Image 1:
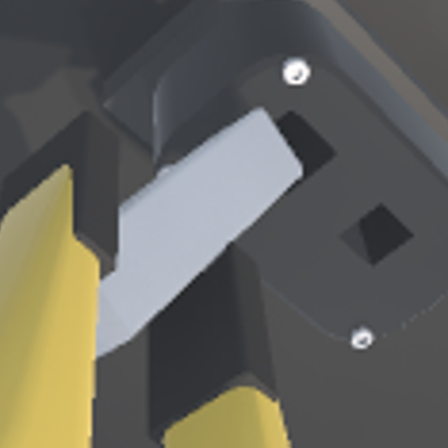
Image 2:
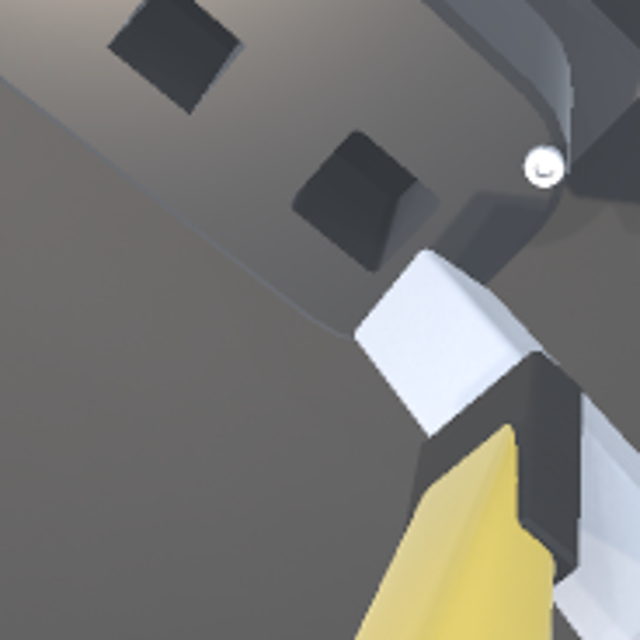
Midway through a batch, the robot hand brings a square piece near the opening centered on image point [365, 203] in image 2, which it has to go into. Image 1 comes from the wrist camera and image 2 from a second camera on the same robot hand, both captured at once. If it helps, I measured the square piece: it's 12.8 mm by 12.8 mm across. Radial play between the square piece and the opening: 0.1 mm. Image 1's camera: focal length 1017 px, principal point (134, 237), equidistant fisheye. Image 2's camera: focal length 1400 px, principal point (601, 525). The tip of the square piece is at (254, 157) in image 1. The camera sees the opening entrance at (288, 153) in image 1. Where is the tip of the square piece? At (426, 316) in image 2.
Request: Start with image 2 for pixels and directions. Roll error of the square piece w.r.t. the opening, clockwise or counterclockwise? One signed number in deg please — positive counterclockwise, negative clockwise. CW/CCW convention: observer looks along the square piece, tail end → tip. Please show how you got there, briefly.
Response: Across its tip, its midline runs from (390, 360) to (463, 272)
Matched to the opening, that would run from (392, 361) to (461, 271)
So it's rolled about 3° clockwise
=> -3
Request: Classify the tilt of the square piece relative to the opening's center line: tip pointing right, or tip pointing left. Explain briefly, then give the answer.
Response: Tip at (426, 316)
30 mm back along its center line: (558, 475)
If it were straight, that would be at (394, 468)
The difference has a component of 162.4 px right
At about 10.47 px/mm, that's 162.4 / 10.47 = 15.5 mm
Its tail end leans asin(15.5 / 30) = 31° that way, so its tip points left
=> Left
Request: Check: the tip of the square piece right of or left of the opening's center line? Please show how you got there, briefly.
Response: Tip at (426, 316), opening at (365, 203)
Gap along the axis ≈ 13.4 mm
Pushed straight in, it lands at (438, 263)
Its miss has a component of 85.7 px right
Scale that way ≈ 8.72 px/mm
Offset = 85.7 / 8.72 = 9.8 mm
=> Right
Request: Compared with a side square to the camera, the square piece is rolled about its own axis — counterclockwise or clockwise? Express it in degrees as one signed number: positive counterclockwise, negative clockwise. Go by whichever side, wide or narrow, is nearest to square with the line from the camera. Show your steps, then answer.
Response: Across its tip, its midline runs from (390, 360) to (463, 272)
Square to the camera, that would run from (382, 353) to (471, 280)
So it's rolled about 14° counterclockwise
=> 14
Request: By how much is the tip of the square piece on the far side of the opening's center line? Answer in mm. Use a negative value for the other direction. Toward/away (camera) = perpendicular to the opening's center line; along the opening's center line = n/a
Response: 4.6
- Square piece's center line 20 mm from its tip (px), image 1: (198, 204)
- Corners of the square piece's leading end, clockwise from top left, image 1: (204, 142), (260, 105), (305, 172), (248, 206)
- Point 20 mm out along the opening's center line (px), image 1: (303, 219)
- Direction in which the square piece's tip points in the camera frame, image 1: [0.50, -0.41, 0.76]
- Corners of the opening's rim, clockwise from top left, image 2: (356, 126), (445, 202), (374, 276), (286, 204)
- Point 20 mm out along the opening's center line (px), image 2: (339, 282)
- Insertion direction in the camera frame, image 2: [0.00, -0.59, 0.81]
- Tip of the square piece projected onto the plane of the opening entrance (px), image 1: (246, 116)
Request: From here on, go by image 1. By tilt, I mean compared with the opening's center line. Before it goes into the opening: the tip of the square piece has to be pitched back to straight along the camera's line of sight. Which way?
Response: Toward the lens
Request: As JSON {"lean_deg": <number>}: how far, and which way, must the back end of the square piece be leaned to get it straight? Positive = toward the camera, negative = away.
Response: {"lean_deg": -16}
